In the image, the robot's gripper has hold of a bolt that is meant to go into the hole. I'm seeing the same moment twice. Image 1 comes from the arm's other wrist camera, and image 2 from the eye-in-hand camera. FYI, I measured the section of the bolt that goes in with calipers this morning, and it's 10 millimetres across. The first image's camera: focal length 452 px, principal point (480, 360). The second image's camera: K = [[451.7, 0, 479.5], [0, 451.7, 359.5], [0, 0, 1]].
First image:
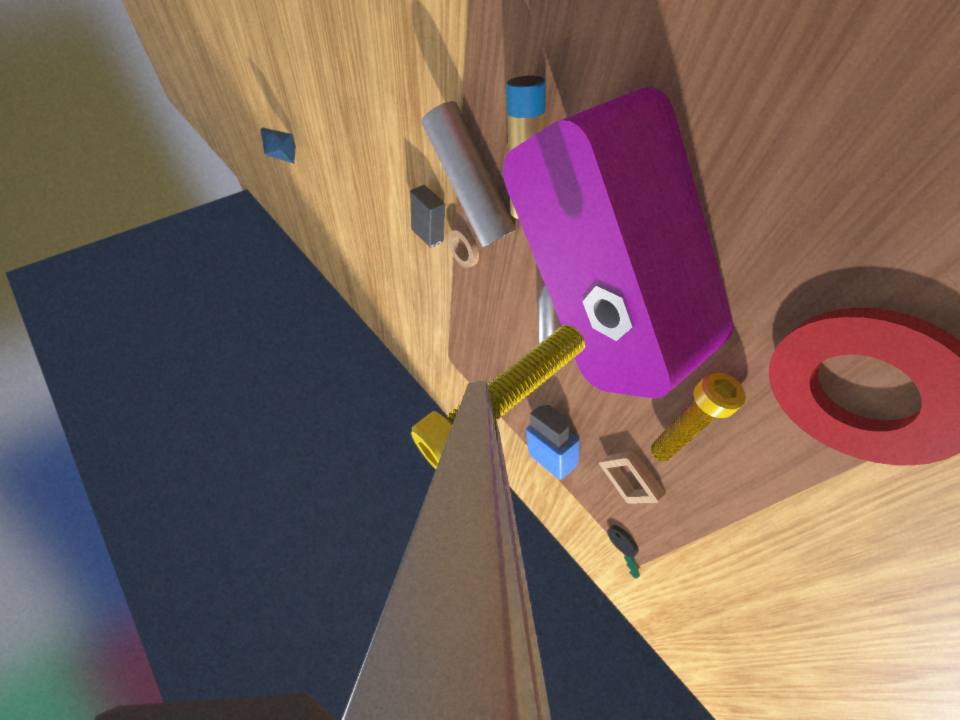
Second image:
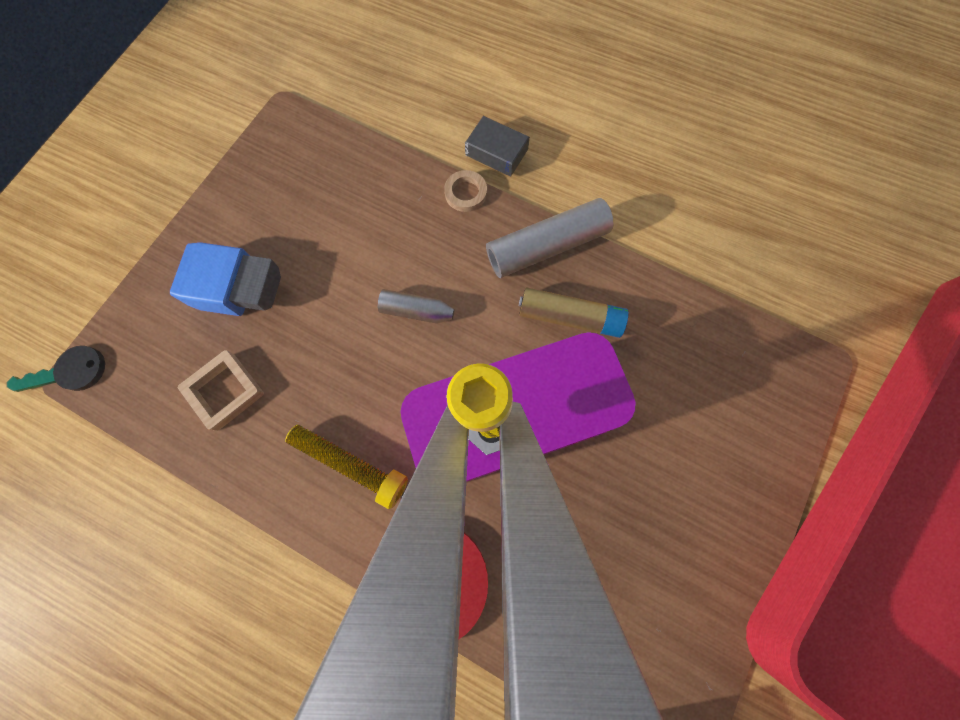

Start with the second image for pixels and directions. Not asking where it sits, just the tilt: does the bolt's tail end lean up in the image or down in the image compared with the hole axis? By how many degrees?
0°
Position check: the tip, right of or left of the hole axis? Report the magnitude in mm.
0.1 mm left
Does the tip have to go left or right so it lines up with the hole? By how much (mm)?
0.1 mm right
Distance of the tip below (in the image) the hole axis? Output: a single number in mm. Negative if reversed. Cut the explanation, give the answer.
0.0
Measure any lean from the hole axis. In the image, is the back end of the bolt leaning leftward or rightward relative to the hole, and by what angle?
Leftward, 4°
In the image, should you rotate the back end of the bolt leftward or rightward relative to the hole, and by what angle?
Rightward, 4°
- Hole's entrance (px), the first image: (606, 313)
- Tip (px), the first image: (573, 337)
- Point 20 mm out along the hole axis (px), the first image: (563, 344)
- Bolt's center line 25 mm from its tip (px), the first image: (514, 384)
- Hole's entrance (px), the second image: (491, 429)
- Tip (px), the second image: (491, 424)
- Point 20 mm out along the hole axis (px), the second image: (492, 422)
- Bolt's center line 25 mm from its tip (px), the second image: (487, 414)
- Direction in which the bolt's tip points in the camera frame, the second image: [0.08, 0.26, 0.96]
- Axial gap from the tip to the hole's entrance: 15.6 mm
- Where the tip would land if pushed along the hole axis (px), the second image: (490, 429)
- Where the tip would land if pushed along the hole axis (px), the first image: (606, 314)
